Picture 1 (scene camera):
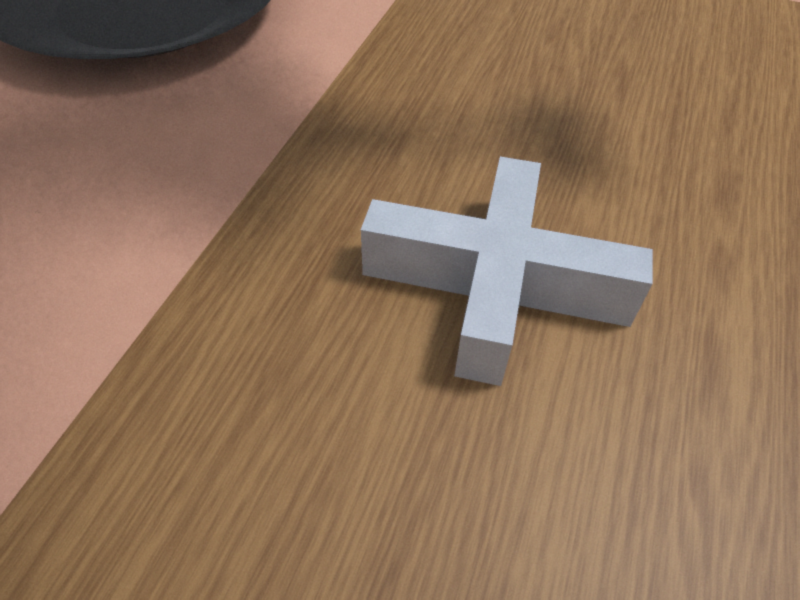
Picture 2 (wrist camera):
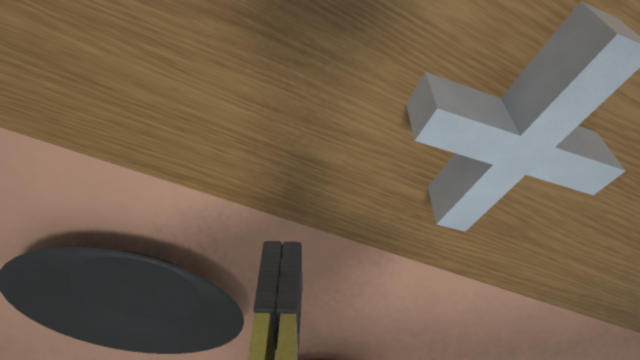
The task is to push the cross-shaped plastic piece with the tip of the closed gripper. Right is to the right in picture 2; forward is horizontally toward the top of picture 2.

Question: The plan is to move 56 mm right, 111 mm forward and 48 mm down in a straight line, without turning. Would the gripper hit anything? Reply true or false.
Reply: false
